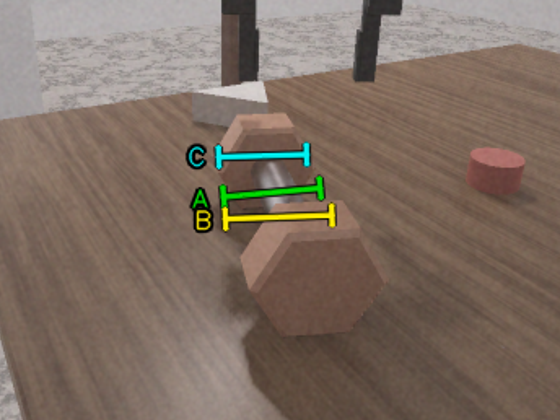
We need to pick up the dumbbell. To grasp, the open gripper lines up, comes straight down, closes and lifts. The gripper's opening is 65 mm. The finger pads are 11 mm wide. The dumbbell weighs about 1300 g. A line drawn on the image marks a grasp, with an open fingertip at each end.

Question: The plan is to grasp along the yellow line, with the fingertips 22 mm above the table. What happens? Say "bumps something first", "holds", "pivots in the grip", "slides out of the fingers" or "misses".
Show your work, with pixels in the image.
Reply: Open fingertips: (225, 219) and (331, 215)
Way in: clear.
The fingers overlap it by 20 mm from their tips.
Width at the pads: 24 mm
Once gripped, the pads press on it head-on.
Weight: about 1300 g
Center of mass: (284, 205), 0 mm horizontally from the middle of where it's gripped
The pads can hold that.
Answer: holds
